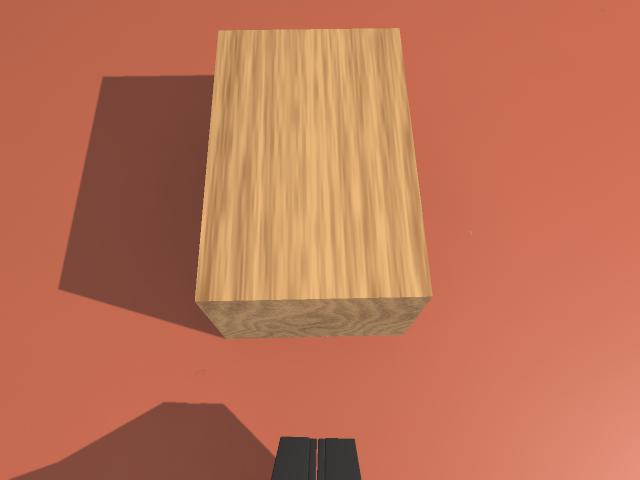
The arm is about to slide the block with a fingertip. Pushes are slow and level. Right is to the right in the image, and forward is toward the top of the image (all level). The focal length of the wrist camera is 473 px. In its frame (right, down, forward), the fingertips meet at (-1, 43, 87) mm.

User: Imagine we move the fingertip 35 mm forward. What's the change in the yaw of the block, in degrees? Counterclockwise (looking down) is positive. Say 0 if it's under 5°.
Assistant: 0
